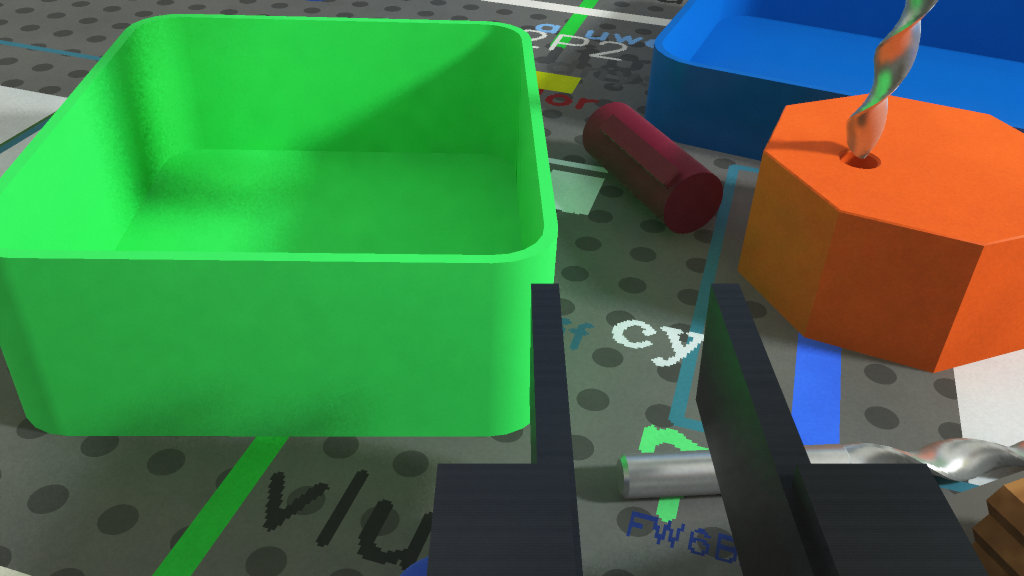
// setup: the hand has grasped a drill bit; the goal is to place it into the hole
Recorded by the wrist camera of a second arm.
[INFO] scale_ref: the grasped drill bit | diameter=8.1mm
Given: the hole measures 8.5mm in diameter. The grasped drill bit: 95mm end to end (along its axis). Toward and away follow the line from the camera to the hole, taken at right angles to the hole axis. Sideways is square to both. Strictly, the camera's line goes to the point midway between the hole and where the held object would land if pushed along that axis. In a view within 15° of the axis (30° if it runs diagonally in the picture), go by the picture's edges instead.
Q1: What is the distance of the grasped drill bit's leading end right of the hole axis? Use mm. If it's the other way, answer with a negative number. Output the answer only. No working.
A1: -1.4
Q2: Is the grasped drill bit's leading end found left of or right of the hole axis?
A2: Left
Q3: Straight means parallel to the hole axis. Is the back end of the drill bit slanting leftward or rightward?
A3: It slants rightward.
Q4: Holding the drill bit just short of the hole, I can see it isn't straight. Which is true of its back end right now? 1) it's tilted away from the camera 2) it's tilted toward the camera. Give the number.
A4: 2
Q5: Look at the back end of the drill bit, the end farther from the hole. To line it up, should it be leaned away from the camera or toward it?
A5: Away
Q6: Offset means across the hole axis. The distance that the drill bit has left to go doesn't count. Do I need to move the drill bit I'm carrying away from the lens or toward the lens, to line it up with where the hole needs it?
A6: I need to move it toward the lens.
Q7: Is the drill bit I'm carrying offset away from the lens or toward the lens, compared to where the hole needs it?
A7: It's offset away from the lens.
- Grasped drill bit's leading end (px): (856, 146)
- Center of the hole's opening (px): (859, 158)
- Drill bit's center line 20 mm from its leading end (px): (884, 79)
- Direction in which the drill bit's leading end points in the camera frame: [0.00, 0.58, 0.81]
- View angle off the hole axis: 65°
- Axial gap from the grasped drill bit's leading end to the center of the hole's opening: 1.4 mm
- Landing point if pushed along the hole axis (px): (854, 151)
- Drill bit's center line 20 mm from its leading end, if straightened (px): (879, 63)
